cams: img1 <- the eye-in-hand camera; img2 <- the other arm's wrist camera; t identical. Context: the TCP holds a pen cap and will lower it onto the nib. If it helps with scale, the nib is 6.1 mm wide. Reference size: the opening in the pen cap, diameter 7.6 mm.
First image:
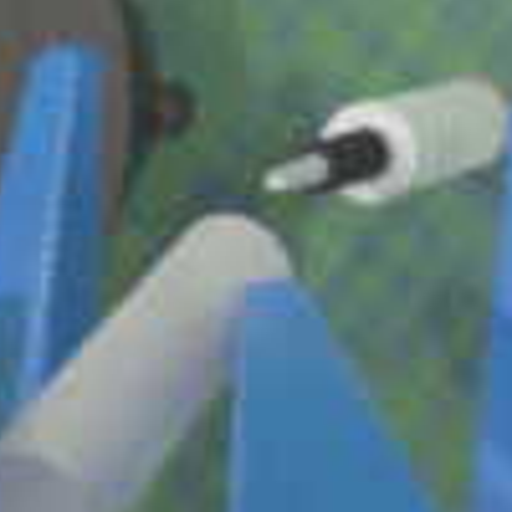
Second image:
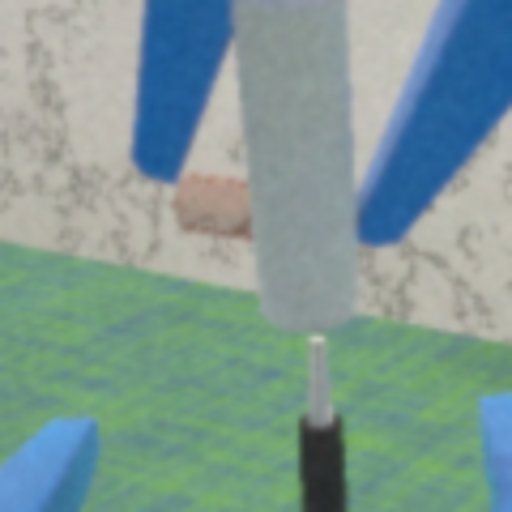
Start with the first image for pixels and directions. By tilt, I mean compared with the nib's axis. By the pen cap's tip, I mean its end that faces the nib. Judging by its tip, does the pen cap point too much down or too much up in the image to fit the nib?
up

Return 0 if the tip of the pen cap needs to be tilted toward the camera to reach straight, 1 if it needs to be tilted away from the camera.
1

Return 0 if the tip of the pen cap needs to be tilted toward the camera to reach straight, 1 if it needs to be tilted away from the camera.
1

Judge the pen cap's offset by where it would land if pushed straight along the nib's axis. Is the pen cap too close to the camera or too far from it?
Too far

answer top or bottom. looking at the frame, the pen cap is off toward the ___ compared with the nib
bottom

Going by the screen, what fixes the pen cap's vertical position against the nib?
Bring it higher

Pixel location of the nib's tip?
[274, 181]

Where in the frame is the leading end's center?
[237, 266]

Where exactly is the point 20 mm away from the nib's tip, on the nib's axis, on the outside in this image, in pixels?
[189, 206]

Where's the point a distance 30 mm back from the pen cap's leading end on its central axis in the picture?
[90, 442]

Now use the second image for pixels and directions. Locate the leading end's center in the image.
[310, 302]

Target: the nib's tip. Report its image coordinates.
[317, 339]

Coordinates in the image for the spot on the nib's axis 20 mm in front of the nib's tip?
[311, 179]

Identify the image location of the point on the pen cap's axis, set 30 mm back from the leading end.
[294, 73]

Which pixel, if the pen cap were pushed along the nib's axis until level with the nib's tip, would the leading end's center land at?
[312, 362]

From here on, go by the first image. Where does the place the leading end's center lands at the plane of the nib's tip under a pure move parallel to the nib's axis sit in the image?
[266, 255]
